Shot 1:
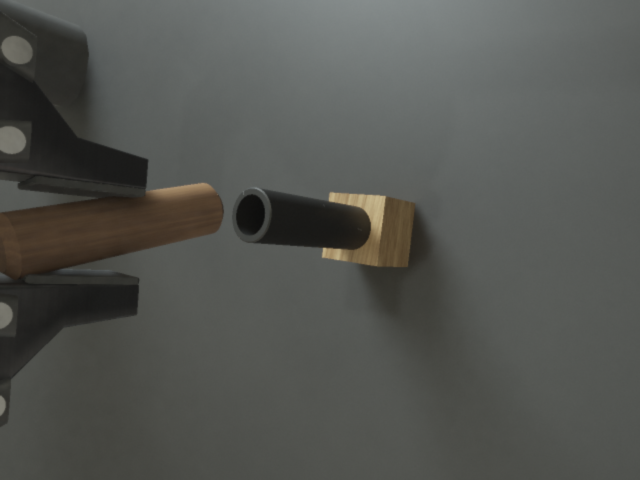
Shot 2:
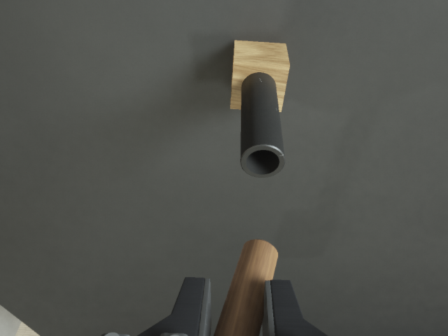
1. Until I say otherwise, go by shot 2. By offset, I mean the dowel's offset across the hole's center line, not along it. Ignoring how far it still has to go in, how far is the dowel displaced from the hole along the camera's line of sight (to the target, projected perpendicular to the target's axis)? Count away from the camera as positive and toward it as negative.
+15.3 mm
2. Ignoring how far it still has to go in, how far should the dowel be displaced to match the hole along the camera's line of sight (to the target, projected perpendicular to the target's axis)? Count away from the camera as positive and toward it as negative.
-15.3 mm
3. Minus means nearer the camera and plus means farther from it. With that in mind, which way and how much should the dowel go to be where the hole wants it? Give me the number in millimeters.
-15.3 mm
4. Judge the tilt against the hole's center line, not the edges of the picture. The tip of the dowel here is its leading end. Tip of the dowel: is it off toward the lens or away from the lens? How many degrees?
Away from the lens, 4°
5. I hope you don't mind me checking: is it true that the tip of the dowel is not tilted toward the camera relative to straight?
Yes
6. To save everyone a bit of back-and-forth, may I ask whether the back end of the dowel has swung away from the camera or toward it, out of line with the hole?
Toward
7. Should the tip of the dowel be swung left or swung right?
It should be swung left.
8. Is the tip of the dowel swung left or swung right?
It's swung right.
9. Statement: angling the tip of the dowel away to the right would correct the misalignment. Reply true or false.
false
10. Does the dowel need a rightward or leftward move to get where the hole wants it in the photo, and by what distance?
Rightward, 1.9 mm
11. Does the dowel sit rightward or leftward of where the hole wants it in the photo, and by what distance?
Leftward, 1.9 mm
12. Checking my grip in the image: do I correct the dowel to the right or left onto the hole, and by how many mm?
Right, 1.9 mm
